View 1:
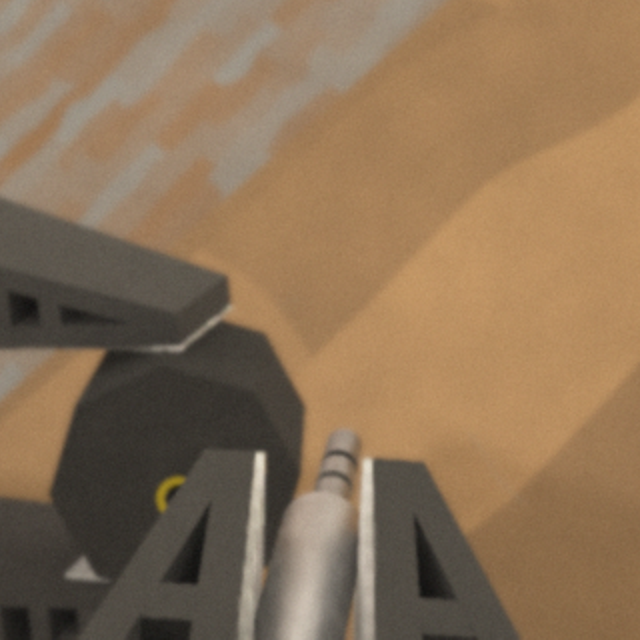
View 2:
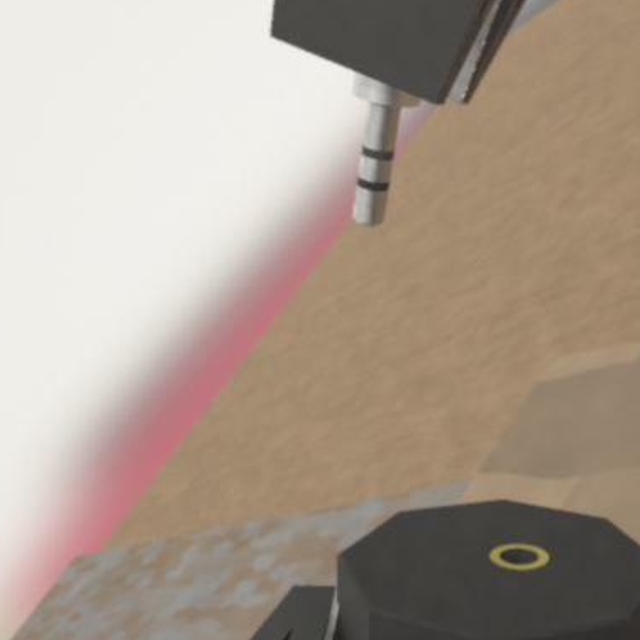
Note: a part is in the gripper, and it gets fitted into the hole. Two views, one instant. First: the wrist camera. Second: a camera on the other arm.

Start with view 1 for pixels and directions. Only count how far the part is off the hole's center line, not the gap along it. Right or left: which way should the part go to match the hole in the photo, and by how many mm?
Left, 17.1 mm

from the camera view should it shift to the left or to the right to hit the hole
to the left

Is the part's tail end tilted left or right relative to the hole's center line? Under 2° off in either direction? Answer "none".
Left

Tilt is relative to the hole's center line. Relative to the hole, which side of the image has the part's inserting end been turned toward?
Right

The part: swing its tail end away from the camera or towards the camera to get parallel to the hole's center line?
Towards

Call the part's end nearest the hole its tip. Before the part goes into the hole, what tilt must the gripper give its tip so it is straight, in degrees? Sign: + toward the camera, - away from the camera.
-12°

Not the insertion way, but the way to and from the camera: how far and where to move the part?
22.7 mm farther from the camera

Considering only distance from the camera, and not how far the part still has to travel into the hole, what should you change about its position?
Move it farther from the camera
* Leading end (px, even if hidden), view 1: (345, 441)
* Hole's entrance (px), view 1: (179, 498)
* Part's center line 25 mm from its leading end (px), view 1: (303, 611)
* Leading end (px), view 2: (367, 222)
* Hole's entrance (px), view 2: (519, 556)
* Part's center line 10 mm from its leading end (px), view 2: (380, 135)
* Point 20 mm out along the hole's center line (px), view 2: (525, 357)
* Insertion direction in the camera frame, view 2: [-0.02, 0.97, 0.22]
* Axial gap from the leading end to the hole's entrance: 29.6 mm
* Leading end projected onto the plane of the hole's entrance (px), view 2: (368, 472)
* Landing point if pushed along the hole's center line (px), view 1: (343, 347)
